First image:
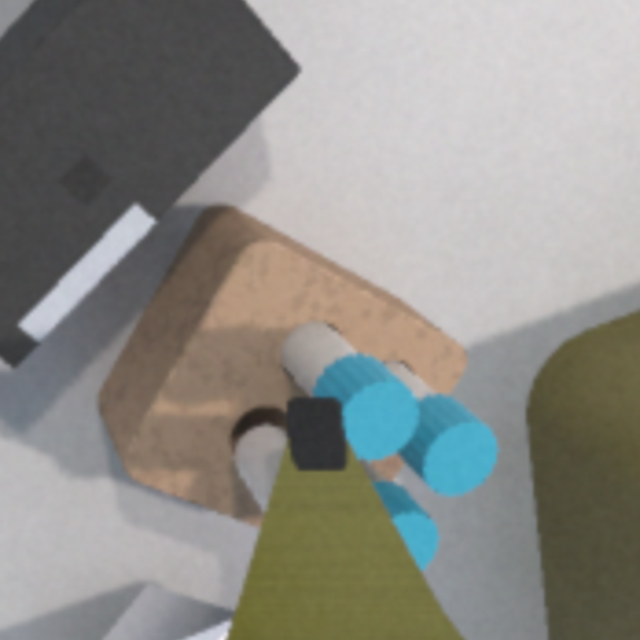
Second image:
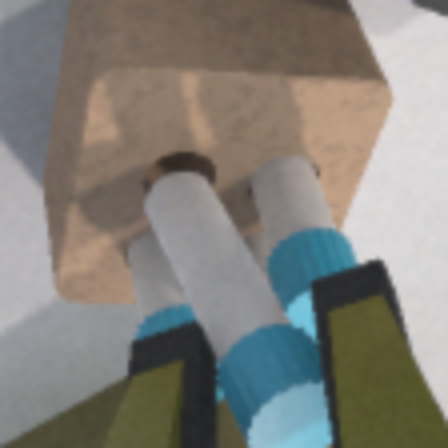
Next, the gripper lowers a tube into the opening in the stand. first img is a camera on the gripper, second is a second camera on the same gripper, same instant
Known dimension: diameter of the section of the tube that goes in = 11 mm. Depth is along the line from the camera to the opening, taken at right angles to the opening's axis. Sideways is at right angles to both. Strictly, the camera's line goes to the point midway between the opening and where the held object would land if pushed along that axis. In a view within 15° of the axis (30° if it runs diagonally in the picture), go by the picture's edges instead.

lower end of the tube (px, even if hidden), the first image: (263, 453)
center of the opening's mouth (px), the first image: (262, 435)
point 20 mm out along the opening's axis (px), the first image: (301, 489)
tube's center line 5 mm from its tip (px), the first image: (270, 462)
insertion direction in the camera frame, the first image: [-0.32, -0.41, 0.85]
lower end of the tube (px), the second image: (177, 198)
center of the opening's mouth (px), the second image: (179, 179)
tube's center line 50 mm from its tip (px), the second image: (297, 420)
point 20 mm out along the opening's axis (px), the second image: (202, 271)
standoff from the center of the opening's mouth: 5 mm
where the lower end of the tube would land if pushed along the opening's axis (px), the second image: (172, 175)
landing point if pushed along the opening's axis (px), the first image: (254, 440)
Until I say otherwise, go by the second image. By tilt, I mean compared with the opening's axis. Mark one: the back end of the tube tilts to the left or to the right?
right
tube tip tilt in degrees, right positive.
-9
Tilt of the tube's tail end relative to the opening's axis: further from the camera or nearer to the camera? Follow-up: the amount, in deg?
nearer, 8°
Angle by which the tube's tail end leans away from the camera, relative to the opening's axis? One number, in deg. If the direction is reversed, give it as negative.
-8
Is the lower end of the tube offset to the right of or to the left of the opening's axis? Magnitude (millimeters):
left, 1 mm
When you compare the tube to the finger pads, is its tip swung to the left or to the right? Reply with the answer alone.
left
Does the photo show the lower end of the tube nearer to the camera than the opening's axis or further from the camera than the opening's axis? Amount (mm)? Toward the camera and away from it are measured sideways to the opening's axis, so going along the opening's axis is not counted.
nearer, 1 mm
